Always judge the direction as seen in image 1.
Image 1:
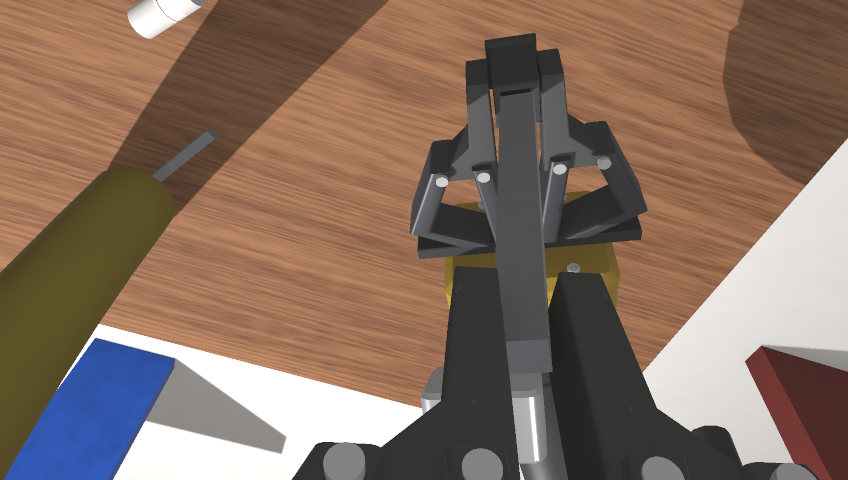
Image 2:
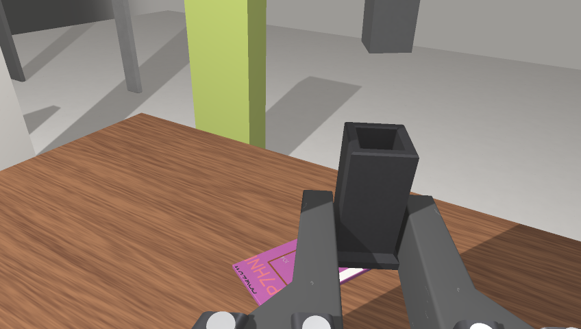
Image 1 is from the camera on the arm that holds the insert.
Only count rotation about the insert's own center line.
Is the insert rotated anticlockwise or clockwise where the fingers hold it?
anticlockwise
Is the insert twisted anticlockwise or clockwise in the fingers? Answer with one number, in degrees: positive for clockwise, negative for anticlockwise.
-16
